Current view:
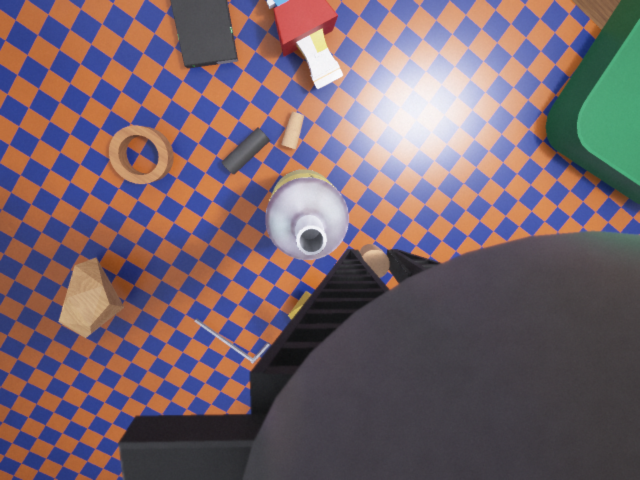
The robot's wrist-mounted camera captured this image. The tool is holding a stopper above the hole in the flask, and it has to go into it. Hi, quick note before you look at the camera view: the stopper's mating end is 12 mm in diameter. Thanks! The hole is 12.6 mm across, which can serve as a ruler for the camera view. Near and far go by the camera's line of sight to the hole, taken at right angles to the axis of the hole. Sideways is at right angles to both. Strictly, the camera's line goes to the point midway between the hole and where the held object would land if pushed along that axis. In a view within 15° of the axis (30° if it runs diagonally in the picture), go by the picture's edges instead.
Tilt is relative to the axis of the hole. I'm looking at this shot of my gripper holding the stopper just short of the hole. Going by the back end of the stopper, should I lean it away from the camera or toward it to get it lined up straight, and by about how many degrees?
Away from the camera, 9°
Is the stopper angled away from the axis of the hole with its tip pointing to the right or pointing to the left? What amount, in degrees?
3 degrees right
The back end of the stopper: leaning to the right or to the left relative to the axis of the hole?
Left
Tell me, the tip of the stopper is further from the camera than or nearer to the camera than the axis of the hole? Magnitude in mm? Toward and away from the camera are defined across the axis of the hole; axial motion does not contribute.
16 mm further
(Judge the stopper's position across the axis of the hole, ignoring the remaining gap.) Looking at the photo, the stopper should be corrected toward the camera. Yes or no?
Yes
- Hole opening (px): (311, 240)
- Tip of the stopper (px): (369, 254)
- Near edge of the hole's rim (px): (306, 229)
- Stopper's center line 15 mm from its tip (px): (372, 259)
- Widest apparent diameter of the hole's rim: 24 px
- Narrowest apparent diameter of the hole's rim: 23 px
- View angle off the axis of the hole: 14 degrees
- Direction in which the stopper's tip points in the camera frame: [0.06, -0.12, 0.99]
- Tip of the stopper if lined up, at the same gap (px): (312, 245)
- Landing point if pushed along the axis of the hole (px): (365, 248)
